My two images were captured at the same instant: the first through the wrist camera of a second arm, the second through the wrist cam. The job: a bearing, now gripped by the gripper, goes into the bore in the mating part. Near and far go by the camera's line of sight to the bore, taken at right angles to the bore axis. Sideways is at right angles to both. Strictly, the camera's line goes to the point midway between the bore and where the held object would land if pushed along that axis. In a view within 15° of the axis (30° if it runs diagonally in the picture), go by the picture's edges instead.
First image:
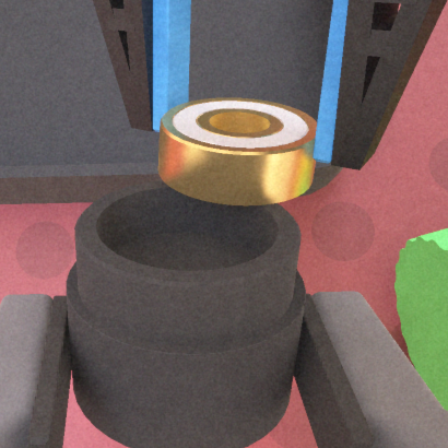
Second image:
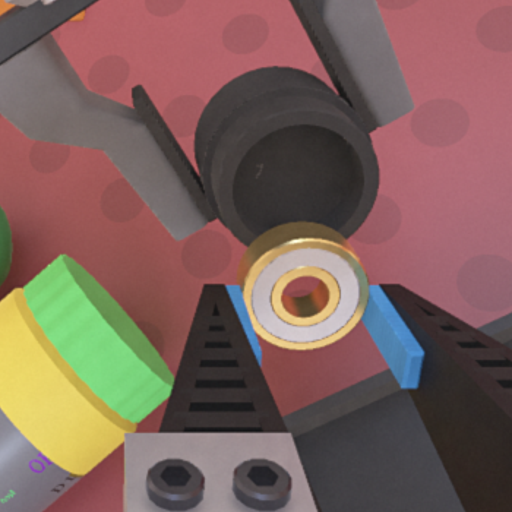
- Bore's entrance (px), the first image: (186, 223)
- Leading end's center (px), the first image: (234, 171)
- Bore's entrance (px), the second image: (298, 187)
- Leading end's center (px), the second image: (297, 277)
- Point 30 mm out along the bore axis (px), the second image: (349, 272)
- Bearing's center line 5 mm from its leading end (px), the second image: (303, 291)
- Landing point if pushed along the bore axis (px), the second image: (296, 275)
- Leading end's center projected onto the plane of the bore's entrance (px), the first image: (233, 174)

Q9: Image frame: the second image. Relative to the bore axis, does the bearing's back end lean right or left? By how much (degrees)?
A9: Left, 1 degree

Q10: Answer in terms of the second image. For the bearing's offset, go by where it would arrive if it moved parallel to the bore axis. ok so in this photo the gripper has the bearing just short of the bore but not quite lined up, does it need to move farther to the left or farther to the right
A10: farther to the right

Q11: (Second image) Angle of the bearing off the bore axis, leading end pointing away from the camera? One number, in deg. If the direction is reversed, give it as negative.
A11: +1

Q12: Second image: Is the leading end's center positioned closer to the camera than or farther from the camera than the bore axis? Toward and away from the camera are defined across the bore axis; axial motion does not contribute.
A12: Farther

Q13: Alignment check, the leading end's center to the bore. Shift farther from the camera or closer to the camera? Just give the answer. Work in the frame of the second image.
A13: Closer
